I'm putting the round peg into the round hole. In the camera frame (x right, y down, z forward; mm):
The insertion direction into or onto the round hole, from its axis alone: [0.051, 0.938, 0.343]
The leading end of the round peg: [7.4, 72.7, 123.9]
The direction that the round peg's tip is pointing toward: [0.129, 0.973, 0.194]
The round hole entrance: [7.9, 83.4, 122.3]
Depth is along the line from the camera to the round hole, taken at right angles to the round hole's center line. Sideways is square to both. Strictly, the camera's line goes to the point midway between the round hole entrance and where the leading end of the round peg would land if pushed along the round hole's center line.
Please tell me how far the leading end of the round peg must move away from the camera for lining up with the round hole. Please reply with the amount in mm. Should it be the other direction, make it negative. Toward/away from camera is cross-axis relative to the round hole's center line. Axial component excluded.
-5.1
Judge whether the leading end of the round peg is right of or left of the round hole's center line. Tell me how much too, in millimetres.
Left, 0.2 mm
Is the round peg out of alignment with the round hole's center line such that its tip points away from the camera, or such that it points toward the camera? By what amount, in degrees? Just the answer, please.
Toward, 9°
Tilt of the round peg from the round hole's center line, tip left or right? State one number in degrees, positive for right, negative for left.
5
